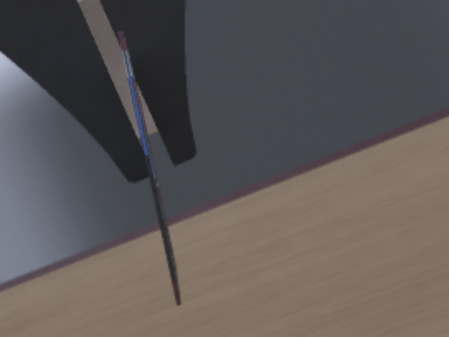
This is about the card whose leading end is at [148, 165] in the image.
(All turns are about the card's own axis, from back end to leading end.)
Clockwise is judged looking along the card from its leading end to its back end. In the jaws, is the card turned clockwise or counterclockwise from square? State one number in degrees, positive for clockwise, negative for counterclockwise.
11.9
